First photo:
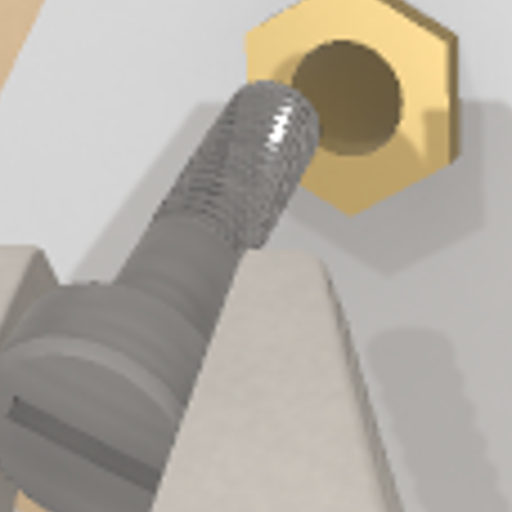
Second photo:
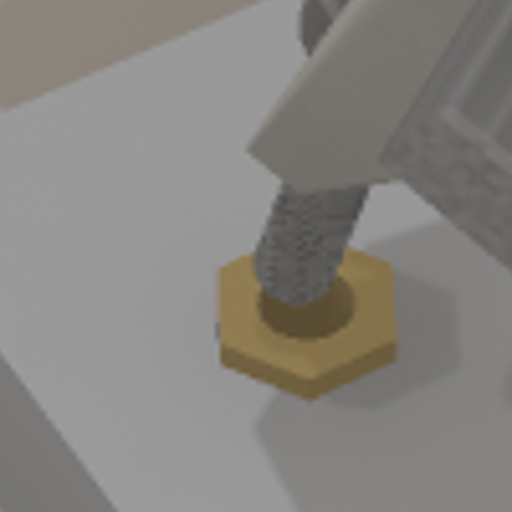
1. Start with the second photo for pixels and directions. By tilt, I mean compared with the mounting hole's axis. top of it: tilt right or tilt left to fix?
left

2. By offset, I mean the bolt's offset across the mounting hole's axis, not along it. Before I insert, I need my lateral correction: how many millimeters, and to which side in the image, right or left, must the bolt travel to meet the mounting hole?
1.0 mm, right

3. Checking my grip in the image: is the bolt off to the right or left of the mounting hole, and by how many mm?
Left, 1.0 mm

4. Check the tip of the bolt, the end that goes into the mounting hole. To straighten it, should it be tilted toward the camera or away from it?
Toward the camera

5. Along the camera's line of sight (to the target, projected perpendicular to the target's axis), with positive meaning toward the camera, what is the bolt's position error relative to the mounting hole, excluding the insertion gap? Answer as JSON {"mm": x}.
{"mm": 2.3}
